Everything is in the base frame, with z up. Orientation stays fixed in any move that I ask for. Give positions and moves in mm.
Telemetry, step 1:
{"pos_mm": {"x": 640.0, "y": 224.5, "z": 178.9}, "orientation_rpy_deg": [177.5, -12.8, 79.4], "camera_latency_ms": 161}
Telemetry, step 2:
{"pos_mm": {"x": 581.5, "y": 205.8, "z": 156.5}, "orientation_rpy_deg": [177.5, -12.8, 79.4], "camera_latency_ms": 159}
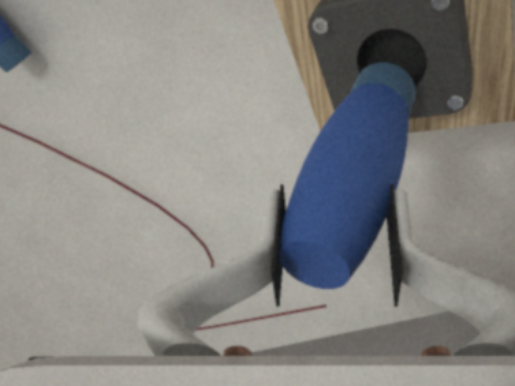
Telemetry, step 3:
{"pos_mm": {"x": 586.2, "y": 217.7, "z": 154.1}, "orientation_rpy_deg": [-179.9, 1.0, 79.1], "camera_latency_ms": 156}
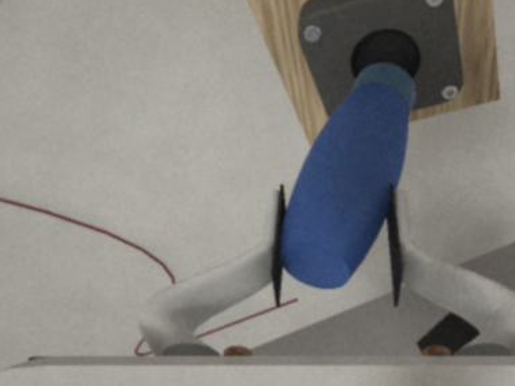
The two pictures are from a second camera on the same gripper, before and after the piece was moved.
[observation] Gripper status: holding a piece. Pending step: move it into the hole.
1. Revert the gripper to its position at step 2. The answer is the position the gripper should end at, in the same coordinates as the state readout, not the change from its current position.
{"x": 581.5, "y": 205.8, "z": 156.5}
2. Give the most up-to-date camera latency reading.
156 ms
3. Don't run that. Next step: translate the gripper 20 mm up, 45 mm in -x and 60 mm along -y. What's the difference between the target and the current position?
{"x": -45.0, "y": -60.0, "z": 20.0}
